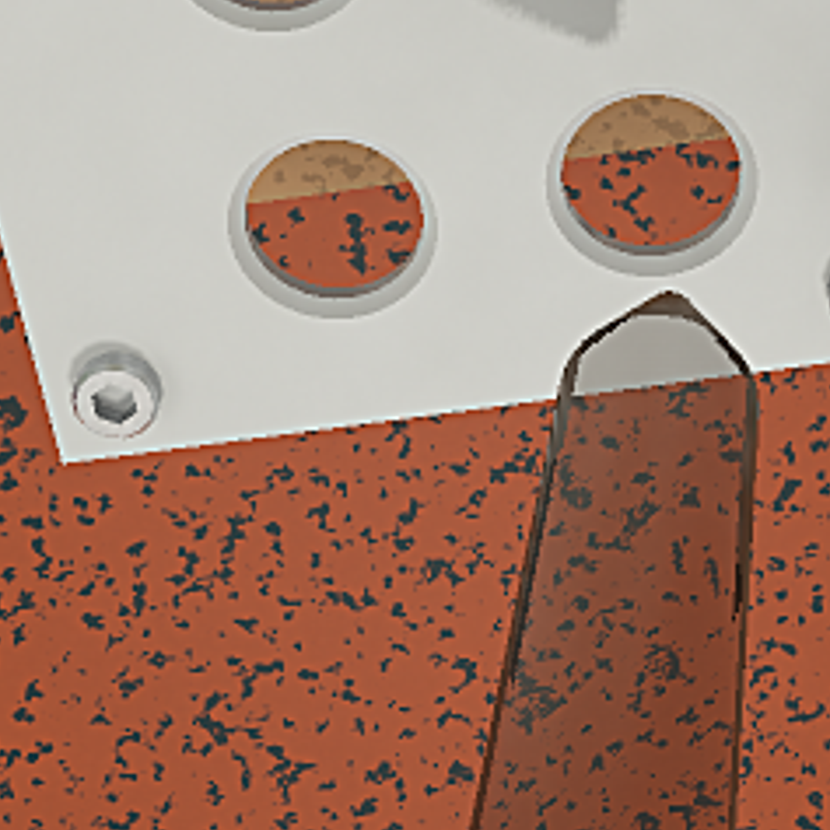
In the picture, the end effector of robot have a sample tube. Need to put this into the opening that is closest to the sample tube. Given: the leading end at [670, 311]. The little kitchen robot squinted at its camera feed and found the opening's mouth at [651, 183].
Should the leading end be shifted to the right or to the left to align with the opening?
Left
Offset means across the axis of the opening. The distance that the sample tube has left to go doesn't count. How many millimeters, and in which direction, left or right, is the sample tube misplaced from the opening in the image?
1 mm, right
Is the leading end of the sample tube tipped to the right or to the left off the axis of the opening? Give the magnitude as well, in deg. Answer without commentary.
Right, 6 degrees
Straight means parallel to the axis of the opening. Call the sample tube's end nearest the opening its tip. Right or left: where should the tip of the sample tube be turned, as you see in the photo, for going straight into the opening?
left
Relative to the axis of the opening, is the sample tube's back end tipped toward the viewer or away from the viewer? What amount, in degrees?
Toward, 1 degree
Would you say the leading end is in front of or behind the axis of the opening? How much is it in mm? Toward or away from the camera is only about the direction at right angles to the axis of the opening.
In front, 1 mm
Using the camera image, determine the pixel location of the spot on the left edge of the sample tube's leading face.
[646, 312]
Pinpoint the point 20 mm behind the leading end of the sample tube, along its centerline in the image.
[646, 496]
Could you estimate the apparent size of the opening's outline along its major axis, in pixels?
182 px
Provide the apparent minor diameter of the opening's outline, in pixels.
161 px
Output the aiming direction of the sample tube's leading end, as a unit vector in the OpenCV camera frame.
[0.11, -0.37, 0.92]
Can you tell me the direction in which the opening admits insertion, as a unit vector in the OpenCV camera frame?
[0.01, -0.38, 0.93]
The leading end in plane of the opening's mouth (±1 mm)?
No
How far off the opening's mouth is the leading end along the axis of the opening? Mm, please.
19 mm
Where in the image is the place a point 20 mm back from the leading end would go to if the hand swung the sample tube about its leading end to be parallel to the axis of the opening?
[684, 498]
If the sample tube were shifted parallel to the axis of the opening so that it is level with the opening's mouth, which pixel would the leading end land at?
[660, 176]
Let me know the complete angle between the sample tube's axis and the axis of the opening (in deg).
6 degrees
